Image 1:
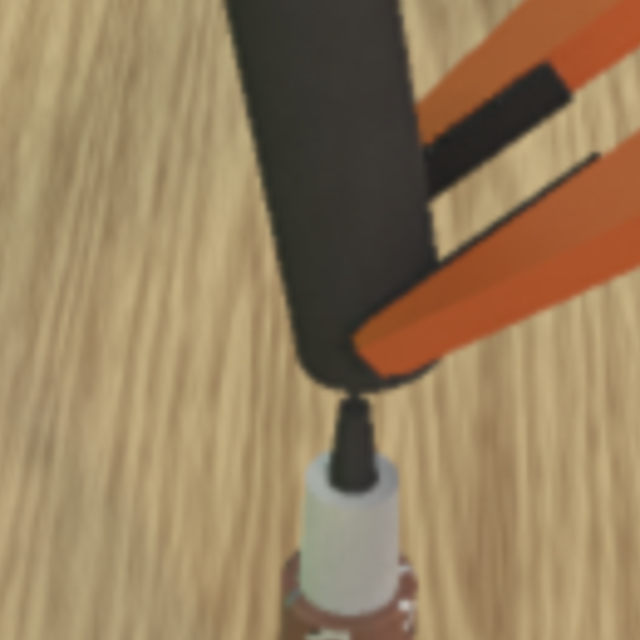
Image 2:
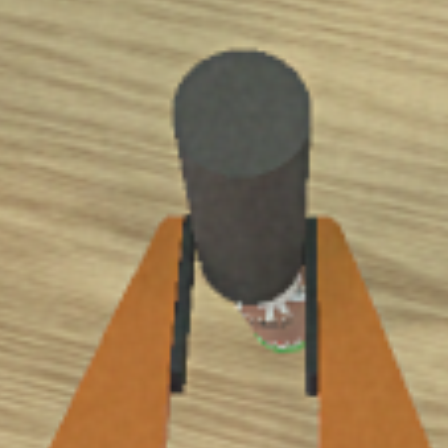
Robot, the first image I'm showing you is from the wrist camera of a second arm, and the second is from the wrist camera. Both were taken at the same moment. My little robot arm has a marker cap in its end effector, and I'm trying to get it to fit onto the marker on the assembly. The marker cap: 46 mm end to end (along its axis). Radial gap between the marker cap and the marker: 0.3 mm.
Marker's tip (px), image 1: x=355, y=405
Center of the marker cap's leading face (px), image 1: x=373, y=346
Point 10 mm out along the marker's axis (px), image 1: x=357, y=322
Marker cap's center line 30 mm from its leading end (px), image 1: x=324, y=67
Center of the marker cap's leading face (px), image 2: x=251, y=255
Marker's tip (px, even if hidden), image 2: x=257, y=253
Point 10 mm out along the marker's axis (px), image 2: x=252, y=241
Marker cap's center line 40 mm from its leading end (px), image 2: x=243, y=134
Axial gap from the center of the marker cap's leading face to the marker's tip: 7.2 mm
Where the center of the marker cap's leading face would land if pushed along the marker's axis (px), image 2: x=255, y=263
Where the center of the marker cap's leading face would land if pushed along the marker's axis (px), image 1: x=371, y=405

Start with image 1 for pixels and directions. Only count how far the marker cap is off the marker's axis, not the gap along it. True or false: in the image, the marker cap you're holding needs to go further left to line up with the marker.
True

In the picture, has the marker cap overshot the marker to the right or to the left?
It has overshot to the right.

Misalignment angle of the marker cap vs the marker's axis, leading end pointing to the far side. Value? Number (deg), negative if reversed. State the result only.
-1
